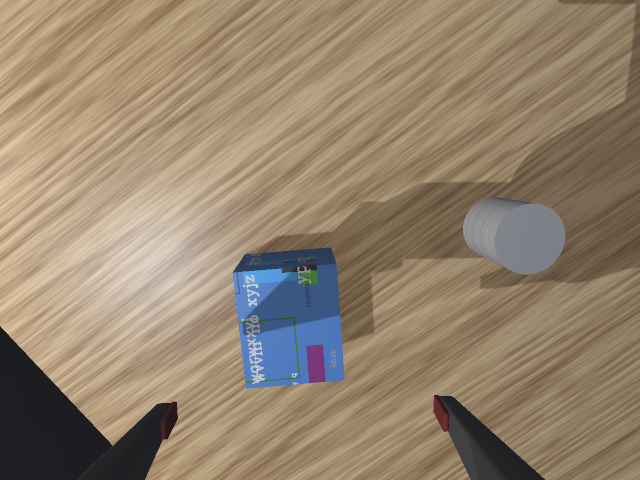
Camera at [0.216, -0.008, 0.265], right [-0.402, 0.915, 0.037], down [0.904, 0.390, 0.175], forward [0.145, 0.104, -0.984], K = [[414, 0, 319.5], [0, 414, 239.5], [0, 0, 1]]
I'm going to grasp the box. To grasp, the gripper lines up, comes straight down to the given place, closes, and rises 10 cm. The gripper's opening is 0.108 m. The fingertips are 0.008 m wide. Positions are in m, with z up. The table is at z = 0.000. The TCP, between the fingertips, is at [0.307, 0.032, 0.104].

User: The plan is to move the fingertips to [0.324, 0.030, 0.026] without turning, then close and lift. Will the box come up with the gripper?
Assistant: Yes.

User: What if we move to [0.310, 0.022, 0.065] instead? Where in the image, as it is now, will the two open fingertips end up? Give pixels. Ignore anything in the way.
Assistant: [180, 363] and [391, 358]

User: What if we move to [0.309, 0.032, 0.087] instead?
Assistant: [187, 391] and [419, 385]

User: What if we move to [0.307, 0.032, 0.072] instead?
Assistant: [197, 371] and [413, 367]

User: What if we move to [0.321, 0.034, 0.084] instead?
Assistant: [184, 410] and [412, 405]

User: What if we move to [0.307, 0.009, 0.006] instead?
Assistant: [189, 309] and [356, 306]

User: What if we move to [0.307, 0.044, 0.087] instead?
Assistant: [213, 396] and [444, 391]

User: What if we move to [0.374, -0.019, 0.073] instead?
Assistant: [53, 452] and [268, 445]

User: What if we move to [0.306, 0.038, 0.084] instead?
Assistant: [203, 385] and [431, 380]
